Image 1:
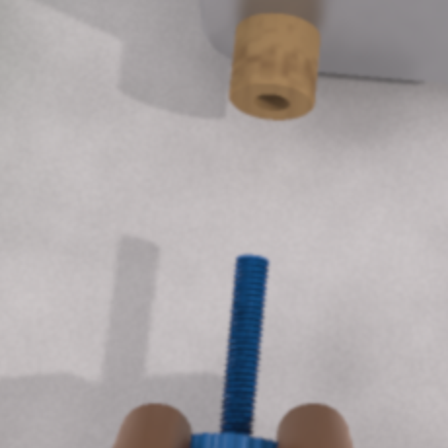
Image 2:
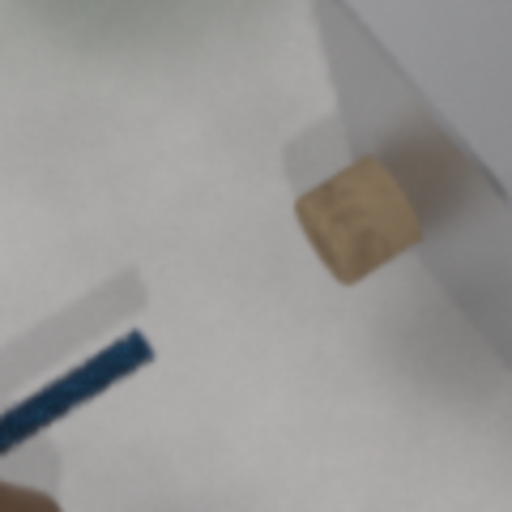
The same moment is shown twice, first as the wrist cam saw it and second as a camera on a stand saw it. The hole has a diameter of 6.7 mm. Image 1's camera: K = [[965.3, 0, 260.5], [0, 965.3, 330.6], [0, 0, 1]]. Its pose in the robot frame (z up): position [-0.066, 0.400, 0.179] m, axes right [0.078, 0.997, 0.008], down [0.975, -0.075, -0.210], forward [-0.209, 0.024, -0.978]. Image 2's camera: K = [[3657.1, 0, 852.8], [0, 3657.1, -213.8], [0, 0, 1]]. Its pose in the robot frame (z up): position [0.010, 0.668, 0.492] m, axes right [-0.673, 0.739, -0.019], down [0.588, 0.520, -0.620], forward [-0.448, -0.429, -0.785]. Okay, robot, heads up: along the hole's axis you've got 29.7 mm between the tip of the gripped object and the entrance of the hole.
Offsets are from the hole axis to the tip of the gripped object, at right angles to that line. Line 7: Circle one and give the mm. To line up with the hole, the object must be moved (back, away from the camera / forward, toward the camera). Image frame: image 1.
Back, away from the camera, 2 mm
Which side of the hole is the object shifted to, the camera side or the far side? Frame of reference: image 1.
The camera side, 2 mm.
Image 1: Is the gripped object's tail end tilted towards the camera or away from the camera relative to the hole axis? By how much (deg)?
0°
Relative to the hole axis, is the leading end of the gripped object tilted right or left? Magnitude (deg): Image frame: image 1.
0°
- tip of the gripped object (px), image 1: (252, 259)
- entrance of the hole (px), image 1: (271, 102)
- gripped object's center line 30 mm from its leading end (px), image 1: (235, 435)
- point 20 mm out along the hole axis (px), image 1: (261, 209)
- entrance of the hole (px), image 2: (321, 244)
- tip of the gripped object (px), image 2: (146, 342)
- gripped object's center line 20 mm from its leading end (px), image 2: (27, 418)
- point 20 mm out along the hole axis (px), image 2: (207, 316)
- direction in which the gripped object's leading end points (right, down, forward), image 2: [0.79, -0.49, 0.37]
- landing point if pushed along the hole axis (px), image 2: (317, 234)
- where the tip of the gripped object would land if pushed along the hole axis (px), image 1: (268, 96)
